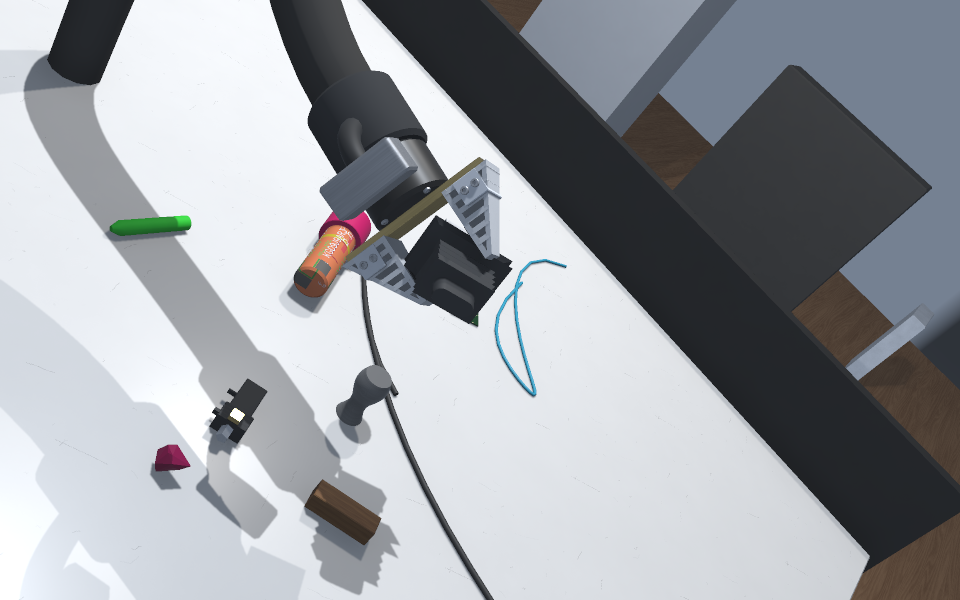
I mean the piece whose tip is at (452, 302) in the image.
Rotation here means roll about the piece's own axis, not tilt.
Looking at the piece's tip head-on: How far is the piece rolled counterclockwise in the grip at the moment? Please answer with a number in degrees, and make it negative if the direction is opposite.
19
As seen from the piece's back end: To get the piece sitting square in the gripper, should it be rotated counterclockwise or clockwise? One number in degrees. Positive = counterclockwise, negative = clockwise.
19
